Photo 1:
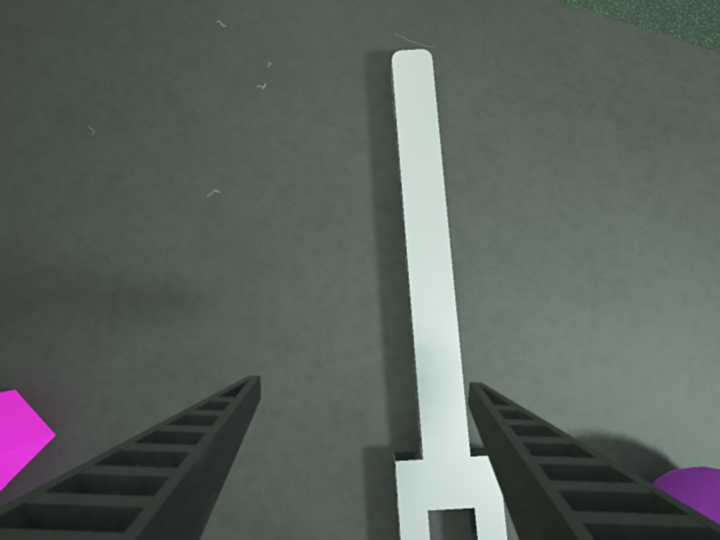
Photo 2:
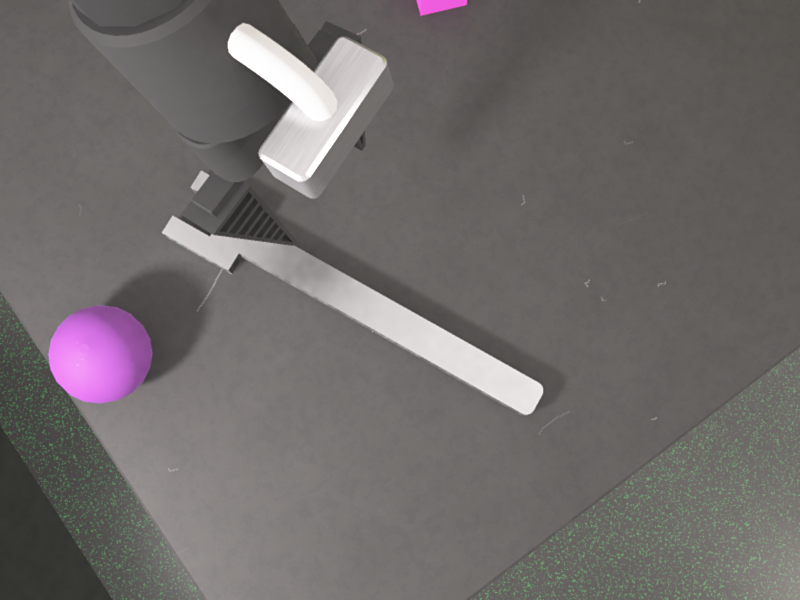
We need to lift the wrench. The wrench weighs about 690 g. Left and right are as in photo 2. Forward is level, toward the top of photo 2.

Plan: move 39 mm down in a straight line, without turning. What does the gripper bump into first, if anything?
Nothing
